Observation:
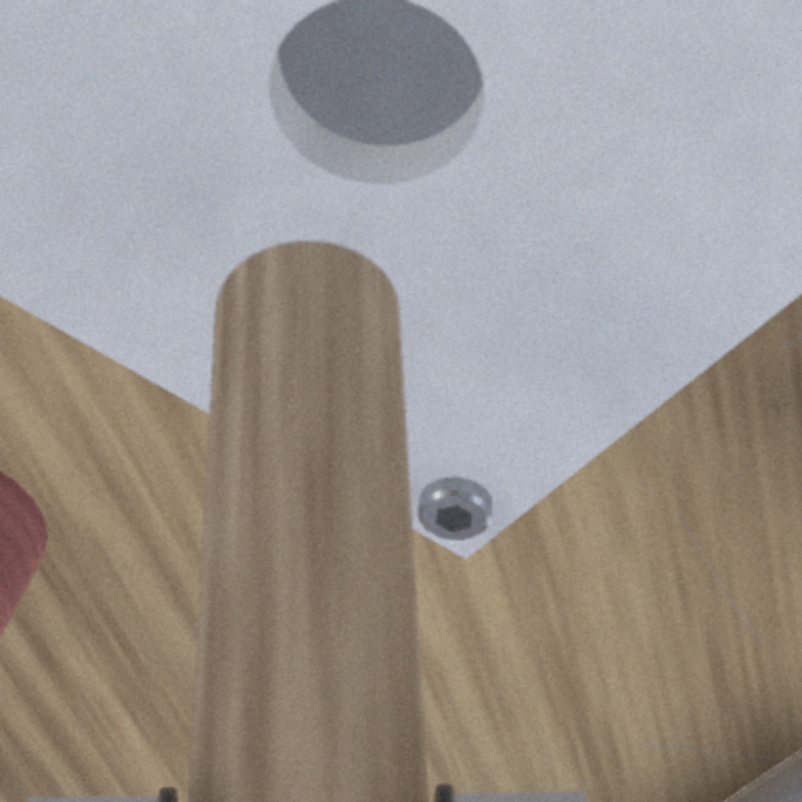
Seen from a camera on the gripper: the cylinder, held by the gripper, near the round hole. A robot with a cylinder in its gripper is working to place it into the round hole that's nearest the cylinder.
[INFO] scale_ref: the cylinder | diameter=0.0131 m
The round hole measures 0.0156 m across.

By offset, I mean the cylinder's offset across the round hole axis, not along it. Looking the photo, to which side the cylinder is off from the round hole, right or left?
Left
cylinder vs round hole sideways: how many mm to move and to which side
1.9 mm, right
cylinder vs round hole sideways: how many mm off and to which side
1.9 mm, left
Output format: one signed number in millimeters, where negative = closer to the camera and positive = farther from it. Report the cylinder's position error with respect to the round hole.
9.2
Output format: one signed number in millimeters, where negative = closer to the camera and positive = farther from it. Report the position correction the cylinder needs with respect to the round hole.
-9.2
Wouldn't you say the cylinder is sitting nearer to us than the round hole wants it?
No
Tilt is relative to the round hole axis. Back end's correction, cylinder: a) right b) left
b
